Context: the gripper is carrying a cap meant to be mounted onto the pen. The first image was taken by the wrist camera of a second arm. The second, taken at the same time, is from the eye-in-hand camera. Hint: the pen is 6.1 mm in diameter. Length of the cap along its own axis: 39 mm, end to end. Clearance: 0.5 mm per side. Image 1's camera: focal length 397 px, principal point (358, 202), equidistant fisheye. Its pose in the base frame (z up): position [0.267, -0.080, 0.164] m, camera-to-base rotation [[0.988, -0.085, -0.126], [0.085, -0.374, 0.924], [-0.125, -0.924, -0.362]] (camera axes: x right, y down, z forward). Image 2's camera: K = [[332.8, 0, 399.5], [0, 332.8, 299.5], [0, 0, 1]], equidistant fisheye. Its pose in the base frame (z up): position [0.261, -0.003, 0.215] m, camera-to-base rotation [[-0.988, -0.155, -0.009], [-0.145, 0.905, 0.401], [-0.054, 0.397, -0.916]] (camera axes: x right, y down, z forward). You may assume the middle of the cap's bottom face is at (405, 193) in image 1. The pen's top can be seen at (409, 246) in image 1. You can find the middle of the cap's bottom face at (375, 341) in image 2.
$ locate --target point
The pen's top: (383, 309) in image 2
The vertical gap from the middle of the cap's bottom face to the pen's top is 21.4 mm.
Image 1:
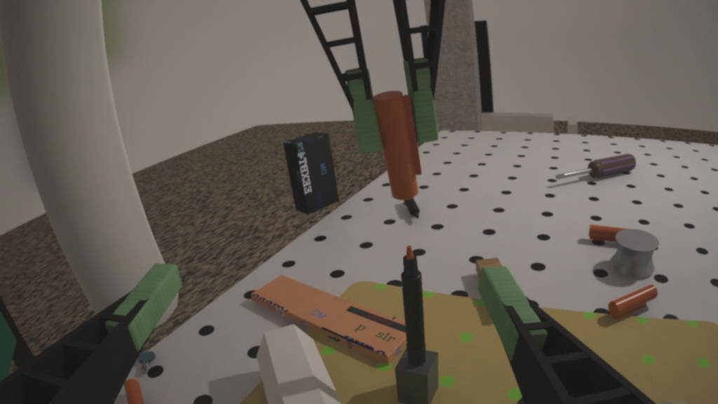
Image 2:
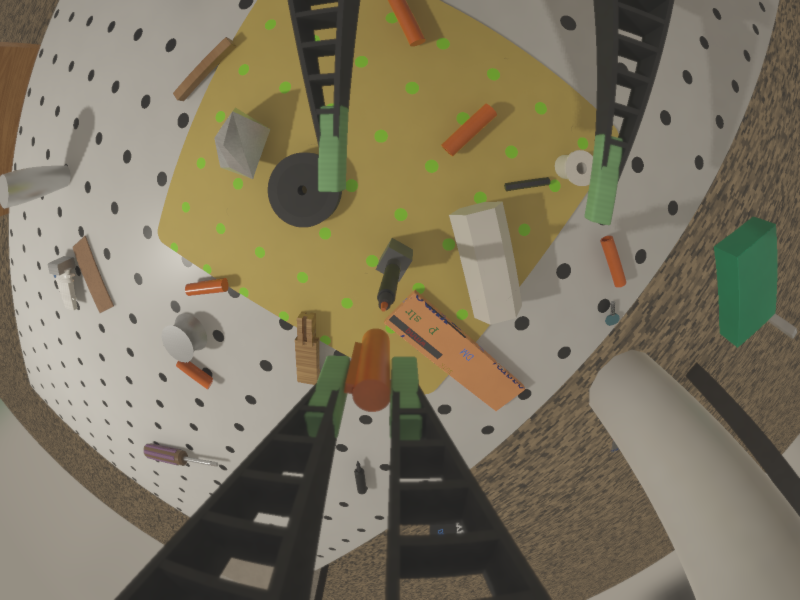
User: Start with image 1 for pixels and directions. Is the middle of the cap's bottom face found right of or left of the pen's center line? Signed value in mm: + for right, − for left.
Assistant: 0.3
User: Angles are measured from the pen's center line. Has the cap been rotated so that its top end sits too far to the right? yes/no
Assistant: no
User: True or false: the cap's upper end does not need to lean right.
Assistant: false
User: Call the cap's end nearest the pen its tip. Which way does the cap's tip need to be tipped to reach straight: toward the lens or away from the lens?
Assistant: Toward the lens, by 9°.
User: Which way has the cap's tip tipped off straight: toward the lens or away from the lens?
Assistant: Away from the lens, by 9°.
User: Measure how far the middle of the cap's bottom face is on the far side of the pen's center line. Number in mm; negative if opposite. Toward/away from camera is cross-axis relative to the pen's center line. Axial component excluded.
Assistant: 2.8
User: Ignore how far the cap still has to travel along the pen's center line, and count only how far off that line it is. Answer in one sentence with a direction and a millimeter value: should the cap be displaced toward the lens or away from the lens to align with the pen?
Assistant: It should be displaced 2.8 mm toward the lens.
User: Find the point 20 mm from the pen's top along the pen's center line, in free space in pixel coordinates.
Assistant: (405, 199)
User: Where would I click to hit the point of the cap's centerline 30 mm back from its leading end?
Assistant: (392, 119)
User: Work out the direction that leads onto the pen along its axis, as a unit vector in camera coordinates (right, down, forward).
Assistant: [0.13, 0.92, 0.36]
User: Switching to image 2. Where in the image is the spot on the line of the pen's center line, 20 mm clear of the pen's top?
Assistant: (377, 332)
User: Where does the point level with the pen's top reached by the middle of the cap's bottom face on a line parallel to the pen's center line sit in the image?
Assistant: (381, 315)
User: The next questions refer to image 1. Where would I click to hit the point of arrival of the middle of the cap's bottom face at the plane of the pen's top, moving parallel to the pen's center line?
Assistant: (409, 243)
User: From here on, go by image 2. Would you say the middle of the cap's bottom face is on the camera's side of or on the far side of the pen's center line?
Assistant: far side
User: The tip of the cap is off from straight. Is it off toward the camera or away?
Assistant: away
